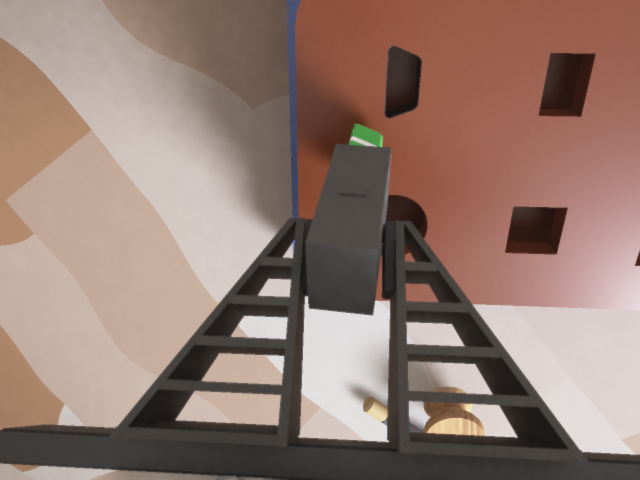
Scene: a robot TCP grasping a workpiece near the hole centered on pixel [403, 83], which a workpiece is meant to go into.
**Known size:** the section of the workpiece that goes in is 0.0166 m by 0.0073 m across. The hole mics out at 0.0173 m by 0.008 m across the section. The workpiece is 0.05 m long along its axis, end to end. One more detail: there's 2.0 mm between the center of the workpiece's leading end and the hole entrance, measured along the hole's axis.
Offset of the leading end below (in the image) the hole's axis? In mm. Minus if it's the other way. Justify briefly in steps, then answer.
Leading end at (367,152), hole at (403,83)
Gap along the axis ≈ 2.0 mm
Pushed straight in, it lands at (367,150)
Its miss has a component of 67.2 px toward the bottom of the picture
Scale that way ≈ 3.88 px/mm
Offset = 67.2 / 3.88 = 17.3 mm
Answer: 17.3

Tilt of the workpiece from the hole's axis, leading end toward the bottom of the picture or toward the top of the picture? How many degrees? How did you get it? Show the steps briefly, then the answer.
Leading end at (367,152)
30 mm back along its center line: (353,219)
If it were straight, that would be at (369,196)
The difference has a component of 24.3 px toward the bottom of the picture
At about 4.28 px/mm, that's 24.3 / 4.28 = 5.7 mm
Its tail end leans asin(5.7 / 30) = 11° that way, so its leading end points toward the top of the picture
Answer: Up, 11 degrees

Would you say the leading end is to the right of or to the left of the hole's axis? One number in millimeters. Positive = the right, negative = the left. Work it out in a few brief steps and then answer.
Leading end at (367,152), hole at (403,83)
Gap along the axis ≈ 2.0 mm
Pushed straight in, it lands at (367,150)
Its miss has a component of 31.8 px to the left
Scale that way ≈ 3.92 px/mm
Offset = 31.8 / 3.92 = 8.1 mm
Answer: -8.1

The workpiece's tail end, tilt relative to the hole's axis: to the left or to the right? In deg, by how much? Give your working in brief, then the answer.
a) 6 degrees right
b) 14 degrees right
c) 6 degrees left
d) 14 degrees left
Leading end at (367,152)
30 mm back along its center line: (353,219)
If it were straight, that would be at (369,196)
The difference has a component of 15.4 px to the left
At about 4.68 px/mm, that's 15.4 / 4.68 = 3.3 mm
Its tail end leans asin(3.3 / 30) = 6° that way, so its leading end points to the right
Answer: c
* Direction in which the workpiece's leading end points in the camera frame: [0.17, -0.61, 0.77]
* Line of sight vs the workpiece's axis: 29 degrees
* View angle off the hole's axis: 12 degrees
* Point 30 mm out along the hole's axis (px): (414,113)
